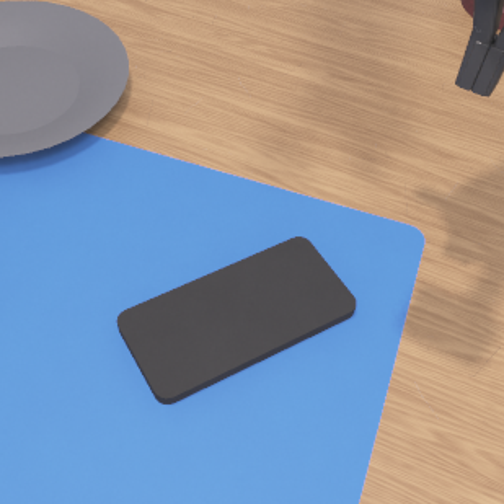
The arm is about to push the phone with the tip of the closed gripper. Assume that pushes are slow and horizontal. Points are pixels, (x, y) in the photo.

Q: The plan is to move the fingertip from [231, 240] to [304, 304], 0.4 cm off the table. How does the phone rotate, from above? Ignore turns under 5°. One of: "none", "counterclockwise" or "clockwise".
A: clockwise
